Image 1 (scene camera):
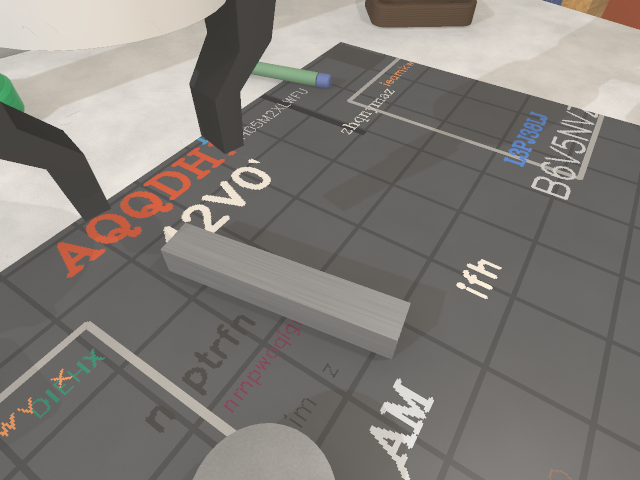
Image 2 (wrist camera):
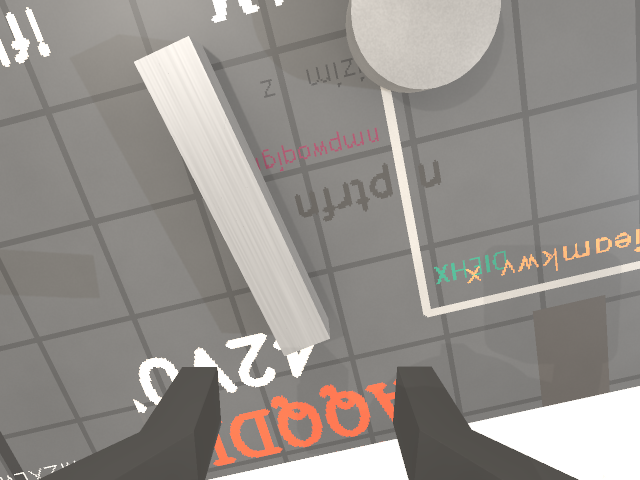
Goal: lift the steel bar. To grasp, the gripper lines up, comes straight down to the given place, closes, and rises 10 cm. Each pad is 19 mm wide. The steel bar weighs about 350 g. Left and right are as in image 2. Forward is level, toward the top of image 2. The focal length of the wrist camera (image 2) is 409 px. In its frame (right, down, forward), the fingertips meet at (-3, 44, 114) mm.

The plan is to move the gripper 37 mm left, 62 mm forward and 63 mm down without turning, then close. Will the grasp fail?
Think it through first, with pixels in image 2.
Open fingertips: (144, 152) and (274, 154)
Their height above the table: 9 mm
Way in: clear.
The fingers overlap it by 8 mm from their tips.
Width at the pads: 31 mm
Once gripped, the pads press on it head-on.
Weight: about 350 g
Center of mass: (245, 209), 24 mm horizontally from the middle of where it's gripped
The pads can hold that.
Answer: No.
